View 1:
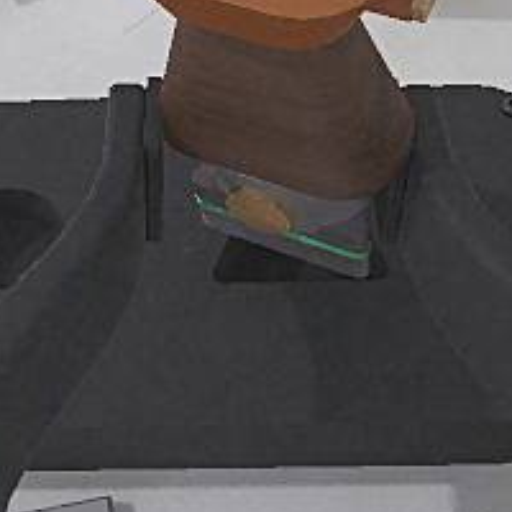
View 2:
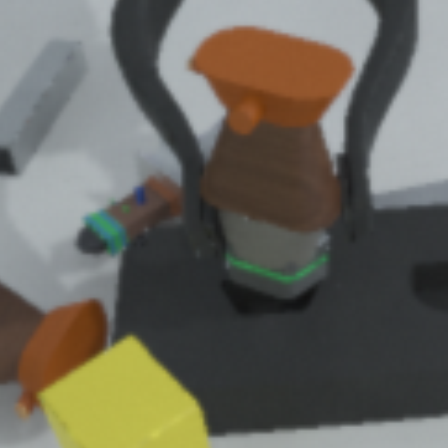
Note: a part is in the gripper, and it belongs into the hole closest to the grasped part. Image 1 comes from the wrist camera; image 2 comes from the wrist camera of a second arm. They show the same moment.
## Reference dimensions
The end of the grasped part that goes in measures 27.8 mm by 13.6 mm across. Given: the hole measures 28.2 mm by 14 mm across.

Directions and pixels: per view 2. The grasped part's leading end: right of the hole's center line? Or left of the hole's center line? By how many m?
Right, 0.0001 m
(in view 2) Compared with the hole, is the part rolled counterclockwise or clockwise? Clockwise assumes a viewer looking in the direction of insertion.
Clockwise
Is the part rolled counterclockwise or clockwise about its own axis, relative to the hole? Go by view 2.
Clockwise
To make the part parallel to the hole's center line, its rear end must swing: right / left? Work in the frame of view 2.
Left
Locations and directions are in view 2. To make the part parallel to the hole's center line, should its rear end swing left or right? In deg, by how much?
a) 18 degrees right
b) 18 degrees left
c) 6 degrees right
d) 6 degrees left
d
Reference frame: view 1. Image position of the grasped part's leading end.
(299, 218)
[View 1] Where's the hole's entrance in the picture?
(298, 242)
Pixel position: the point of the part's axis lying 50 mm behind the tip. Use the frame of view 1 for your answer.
(265, 15)
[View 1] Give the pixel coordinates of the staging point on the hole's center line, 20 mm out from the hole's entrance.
(301, 177)
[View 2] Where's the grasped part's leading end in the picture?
(269, 274)
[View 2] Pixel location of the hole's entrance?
(272, 294)
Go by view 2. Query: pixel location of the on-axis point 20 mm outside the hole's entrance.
(265, 239)
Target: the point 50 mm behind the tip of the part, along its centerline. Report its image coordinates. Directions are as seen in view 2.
(272, 119)
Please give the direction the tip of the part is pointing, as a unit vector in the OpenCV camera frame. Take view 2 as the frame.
[-0.09, 0.69, 0.72]
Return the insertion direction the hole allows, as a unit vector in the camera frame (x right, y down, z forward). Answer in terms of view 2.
[0.01, 0.69, 0.72]
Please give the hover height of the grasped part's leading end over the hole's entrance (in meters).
0.0077 m
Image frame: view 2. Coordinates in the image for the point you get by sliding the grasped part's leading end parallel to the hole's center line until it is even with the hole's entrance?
(272, 294)
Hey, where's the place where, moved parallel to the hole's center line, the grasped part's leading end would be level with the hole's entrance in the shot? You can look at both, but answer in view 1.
(298, 242)
